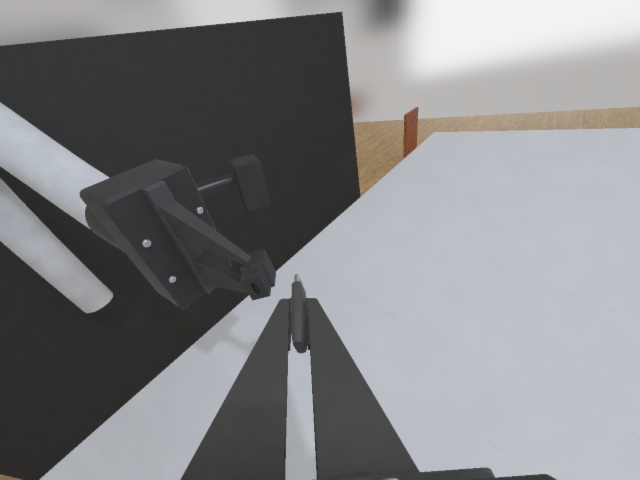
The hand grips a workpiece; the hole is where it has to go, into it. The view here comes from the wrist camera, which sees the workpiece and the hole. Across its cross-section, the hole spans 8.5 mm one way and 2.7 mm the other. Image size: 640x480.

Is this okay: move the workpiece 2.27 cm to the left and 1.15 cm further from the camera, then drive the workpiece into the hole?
Not yet. Turn the workpiece 2.1° clockwise, as seen from its back end. Then make that move, and guide it straight in.
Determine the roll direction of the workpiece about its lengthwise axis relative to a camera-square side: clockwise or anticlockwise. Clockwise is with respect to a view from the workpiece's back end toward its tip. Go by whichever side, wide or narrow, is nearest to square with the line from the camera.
Anticlockwise
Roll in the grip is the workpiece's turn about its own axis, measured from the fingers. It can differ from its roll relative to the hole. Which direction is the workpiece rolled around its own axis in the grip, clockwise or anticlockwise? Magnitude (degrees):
18.9° anticlockwise
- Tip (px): x=298, y=279
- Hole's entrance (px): x=255, y=288
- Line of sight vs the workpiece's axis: 41.2°
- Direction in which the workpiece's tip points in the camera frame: [-0.06, -0.55, 0.83]
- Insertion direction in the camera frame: [-0.06, -0.55, 0.83]
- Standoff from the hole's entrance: 0.27 cm
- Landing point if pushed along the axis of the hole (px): x=298, y=275
